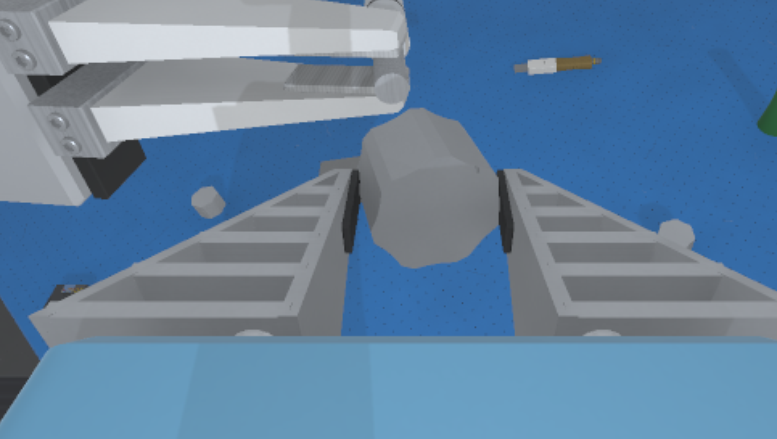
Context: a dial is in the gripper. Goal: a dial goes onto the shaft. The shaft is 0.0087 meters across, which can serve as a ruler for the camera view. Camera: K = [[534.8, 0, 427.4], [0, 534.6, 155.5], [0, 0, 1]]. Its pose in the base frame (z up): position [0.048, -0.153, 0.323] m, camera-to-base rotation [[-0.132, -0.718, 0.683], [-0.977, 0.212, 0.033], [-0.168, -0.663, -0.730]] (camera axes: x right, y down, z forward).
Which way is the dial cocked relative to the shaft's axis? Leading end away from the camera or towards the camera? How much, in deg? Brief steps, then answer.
If it were straight, the dial would be seen about 37° from end-on
It's seen about 35° from end-on
Its back end leans 37 - 35 = 2° towards the camera, so its leading end points away from the camera
So: 2° away
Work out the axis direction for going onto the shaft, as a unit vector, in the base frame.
[0.98, 0.00, -0.18]
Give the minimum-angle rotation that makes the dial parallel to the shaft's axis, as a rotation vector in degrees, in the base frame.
[-2, -2, -10]
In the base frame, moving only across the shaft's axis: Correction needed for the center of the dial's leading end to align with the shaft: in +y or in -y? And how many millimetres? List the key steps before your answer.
Move right ≈ -3.0 mm, along [-0.02, -0.99, -0.12]
Move away from the camera ≈ 0.0 mm, along [-0.18, 0.13, -0.98]
y: -3.0 × -0.99 + 0.0 × 0.13 = 3.0 mm
So: 3.0 mm +y
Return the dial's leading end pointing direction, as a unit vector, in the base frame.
[0.96, 0.18, -0.21]
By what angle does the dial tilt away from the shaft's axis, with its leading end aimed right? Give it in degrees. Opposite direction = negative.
-10
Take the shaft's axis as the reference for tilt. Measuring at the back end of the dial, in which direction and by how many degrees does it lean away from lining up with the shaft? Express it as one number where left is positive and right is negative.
-10°
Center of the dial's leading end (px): (413, 161)
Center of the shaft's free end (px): (391, 89)
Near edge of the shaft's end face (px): (389, 73)
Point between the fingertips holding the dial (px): (427, 182)
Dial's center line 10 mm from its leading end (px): (426, 189)
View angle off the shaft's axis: 29°
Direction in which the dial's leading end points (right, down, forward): [-0.27, -0.51, 0.81]
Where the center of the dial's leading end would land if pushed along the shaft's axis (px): (403, 87)
